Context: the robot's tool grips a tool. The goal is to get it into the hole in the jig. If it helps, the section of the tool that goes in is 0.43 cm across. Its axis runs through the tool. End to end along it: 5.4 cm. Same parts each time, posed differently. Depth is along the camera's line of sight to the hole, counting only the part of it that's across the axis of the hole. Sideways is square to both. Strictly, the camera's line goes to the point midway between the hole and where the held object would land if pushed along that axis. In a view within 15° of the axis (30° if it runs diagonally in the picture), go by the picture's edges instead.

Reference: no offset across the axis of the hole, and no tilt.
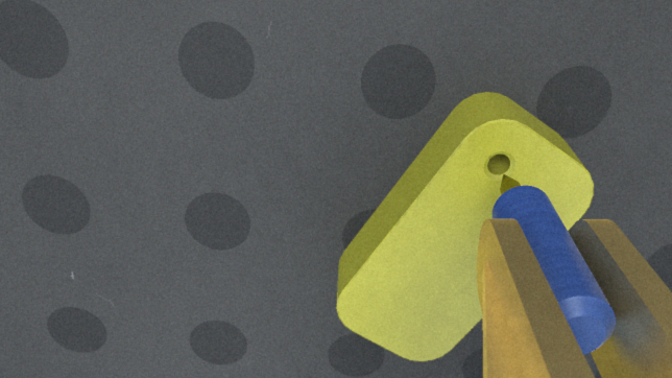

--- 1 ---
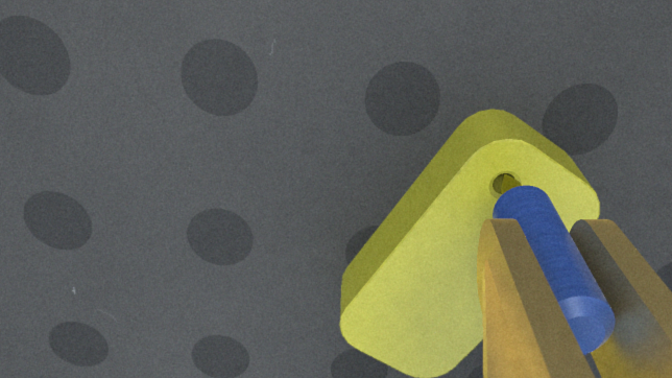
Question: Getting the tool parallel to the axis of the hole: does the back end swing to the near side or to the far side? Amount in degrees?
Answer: 0 degrees
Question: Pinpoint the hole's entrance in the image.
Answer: (505, 185)
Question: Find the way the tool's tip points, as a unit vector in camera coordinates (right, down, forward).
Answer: [0.01, -0.55, 0.83]

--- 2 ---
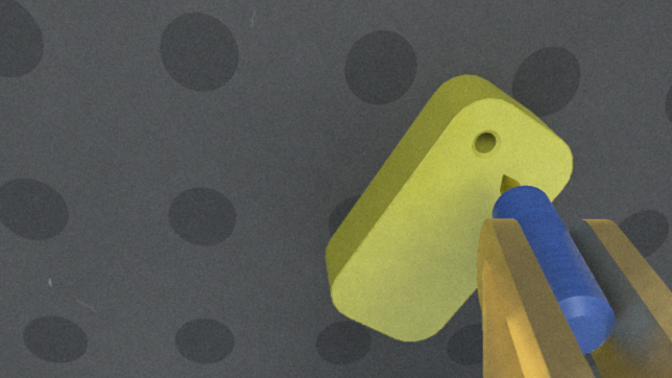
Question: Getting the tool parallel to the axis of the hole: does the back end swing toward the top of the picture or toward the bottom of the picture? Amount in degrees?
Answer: 0 degrees
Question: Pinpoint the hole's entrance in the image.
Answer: (486, 144)
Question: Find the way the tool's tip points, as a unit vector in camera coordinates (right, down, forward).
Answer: [0.01, -0.55, 0.84]

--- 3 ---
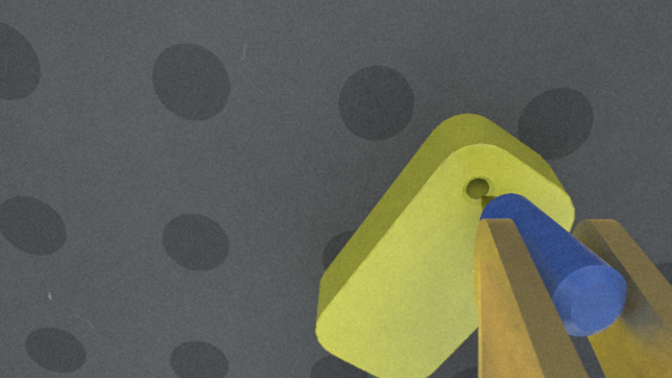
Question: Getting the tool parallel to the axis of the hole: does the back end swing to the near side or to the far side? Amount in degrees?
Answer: 7 degrees to the far side
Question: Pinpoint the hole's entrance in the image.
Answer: (478, 190)
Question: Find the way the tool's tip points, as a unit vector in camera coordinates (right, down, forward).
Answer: [-0.10, -0.39, 0.91]

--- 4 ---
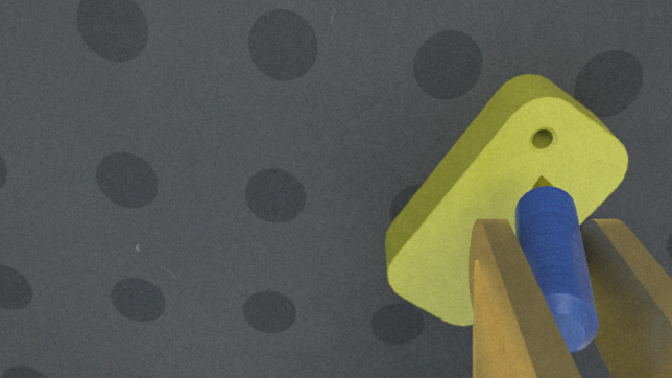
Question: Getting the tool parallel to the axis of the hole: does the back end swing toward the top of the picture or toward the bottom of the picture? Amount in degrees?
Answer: 0 degrees
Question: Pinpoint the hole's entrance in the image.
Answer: (543, 140)
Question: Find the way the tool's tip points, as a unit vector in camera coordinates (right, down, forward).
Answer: [0.20, -0.54, 0.82]
